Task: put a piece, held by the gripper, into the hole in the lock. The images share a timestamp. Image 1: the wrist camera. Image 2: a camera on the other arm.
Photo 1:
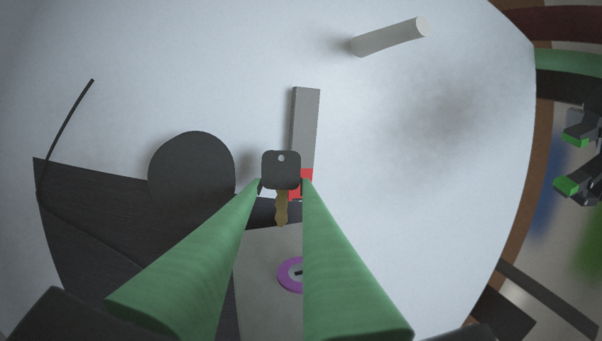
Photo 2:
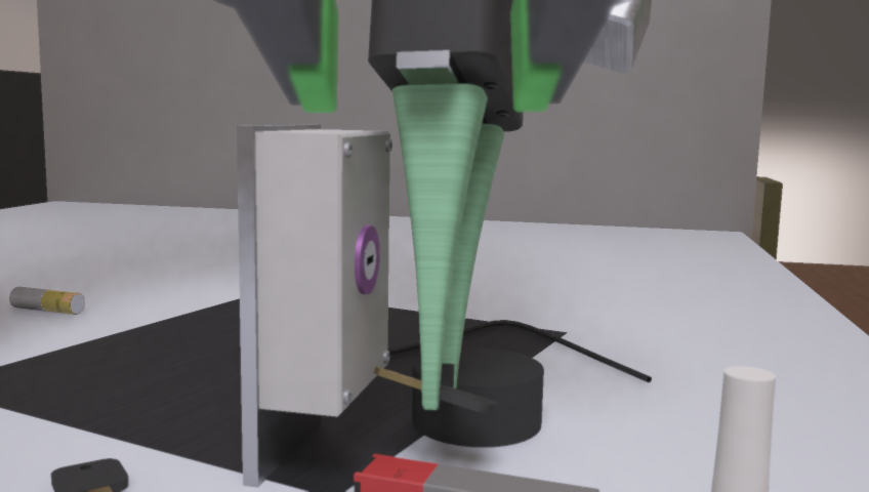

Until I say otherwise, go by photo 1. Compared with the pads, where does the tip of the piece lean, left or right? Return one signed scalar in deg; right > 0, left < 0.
-2

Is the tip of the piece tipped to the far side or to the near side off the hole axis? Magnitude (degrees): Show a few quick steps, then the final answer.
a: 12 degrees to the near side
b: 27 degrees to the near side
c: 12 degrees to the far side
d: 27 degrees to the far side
Tip at (280, 226)
30 mm back along its center line: (280, 179)
If it were straight, that would be at (277, 181)
The difference has a component of 3.5 px to the far side
At about 0.56 px/mm, that's 3.5 / 0.56 = 6.2 mm
Its back end leans asin(6.2 / 30) = 12° that way, so its tip points to the near side
So: a

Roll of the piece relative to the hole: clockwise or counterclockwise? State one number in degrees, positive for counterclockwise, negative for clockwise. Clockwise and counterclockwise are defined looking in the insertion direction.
-17

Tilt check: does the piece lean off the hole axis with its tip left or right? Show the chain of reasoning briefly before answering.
Tip at (280, 226)
30 mm back along its center line: (280, 179)
If it were straight, that would be at (277, 181)
The difference has a component of 2.9 px right
At about 1.69 px/mm, that's 2.9 / 1.69 = 1.7 mm
Its back end leans asin(1.7 / 30) = 3° that way, so its tip points left
So: Left

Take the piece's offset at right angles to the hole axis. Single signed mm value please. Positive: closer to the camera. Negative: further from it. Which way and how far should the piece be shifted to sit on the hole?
41.1

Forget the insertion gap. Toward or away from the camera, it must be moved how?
Toward the camera

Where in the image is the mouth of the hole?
(303, 272)

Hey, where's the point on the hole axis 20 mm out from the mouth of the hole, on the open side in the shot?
(303, 238)

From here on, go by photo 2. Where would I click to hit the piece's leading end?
(375, 369)

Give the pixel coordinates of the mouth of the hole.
(370, 260)

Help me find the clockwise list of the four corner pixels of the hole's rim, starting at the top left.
(366, 258), (373, 254), (373, 261), (366, 266)

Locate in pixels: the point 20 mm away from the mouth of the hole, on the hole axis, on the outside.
(422, 263)

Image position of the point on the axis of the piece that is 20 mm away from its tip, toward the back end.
(423, 385)

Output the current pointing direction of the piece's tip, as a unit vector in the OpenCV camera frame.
[-0.93, -0.26, 0.28]

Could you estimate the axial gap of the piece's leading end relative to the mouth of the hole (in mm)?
1.8

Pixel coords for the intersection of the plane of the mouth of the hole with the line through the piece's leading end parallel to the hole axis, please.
(370, 369)

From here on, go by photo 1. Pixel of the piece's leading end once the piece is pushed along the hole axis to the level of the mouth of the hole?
(280, 228)
